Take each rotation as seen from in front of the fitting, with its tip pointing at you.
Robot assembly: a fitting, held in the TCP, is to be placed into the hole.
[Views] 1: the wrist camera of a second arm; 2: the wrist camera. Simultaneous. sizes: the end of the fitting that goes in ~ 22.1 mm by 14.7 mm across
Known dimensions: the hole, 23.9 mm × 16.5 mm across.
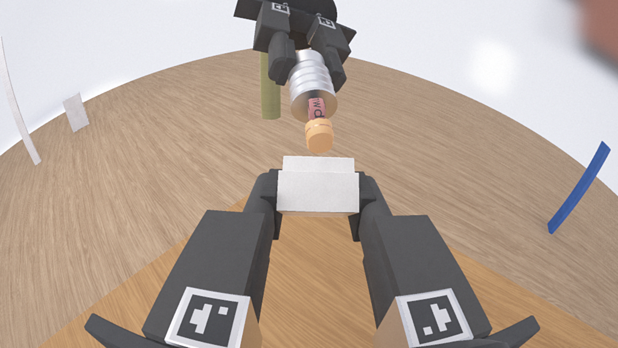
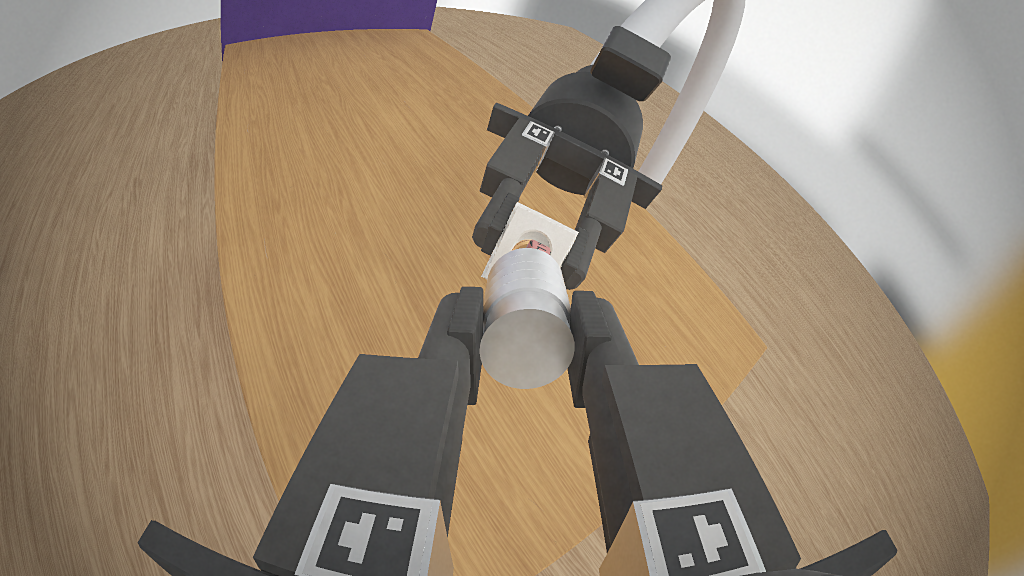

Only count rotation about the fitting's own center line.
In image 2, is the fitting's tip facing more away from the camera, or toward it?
Away

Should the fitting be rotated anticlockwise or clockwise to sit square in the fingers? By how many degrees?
25 degrees clockwise

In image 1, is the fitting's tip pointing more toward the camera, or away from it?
Toward
